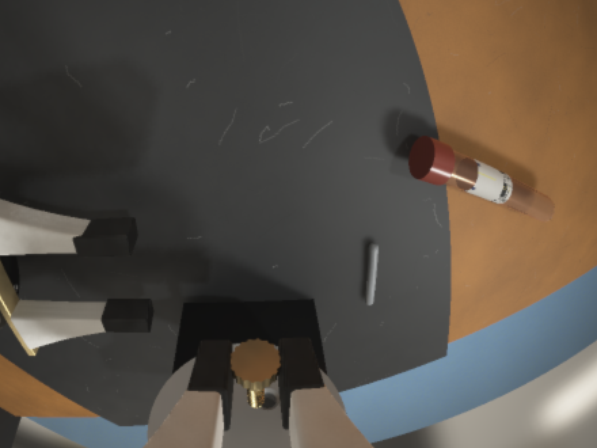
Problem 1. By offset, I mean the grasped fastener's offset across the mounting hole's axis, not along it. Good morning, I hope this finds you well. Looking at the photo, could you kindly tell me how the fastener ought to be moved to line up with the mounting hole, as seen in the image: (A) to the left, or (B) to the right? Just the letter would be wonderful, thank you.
B
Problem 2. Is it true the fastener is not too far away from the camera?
Yes
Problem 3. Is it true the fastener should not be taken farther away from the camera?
No
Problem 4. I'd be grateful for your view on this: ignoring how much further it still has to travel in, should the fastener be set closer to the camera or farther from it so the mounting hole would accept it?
farther
